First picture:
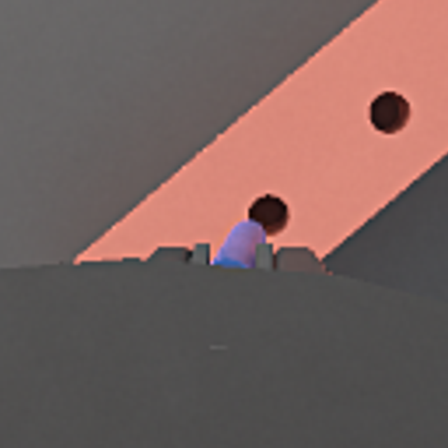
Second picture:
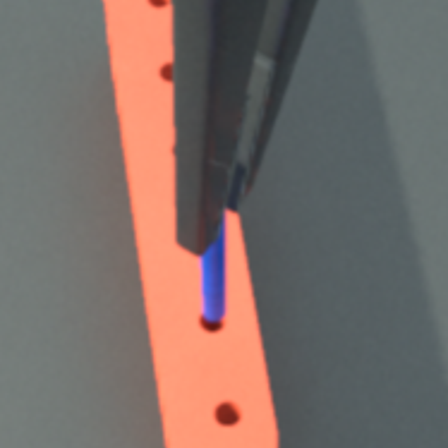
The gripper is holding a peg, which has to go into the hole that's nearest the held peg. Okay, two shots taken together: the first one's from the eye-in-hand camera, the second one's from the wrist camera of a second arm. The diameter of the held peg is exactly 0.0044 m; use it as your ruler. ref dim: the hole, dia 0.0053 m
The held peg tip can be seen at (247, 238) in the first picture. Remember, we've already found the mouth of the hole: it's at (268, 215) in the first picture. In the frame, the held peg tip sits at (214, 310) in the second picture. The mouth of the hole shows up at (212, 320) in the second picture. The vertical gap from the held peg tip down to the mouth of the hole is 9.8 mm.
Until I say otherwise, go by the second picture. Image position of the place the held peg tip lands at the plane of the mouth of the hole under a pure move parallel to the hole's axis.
(214, 335)
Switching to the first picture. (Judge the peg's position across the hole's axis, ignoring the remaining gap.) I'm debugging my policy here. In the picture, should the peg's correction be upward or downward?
Upward
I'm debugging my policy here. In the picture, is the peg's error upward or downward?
Downward
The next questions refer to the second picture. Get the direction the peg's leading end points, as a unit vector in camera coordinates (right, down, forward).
[0.01, 0.33, 0.94]
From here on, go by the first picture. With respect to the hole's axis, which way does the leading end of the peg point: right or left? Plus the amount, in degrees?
2° right
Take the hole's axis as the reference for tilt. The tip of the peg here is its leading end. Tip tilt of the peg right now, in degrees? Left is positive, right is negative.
-2°
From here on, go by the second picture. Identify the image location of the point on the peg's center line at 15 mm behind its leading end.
(213, 269)
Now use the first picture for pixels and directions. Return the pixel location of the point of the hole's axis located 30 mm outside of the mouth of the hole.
(269, 235)
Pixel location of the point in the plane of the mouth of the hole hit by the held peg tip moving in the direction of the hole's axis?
(248, 231)
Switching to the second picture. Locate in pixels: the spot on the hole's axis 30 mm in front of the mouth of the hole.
(212, 235)
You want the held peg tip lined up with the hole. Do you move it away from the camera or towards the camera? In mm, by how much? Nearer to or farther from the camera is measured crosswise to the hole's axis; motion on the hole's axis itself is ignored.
3.2 mm away
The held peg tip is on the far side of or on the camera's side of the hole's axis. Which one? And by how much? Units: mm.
3.2 mm to the camera's side
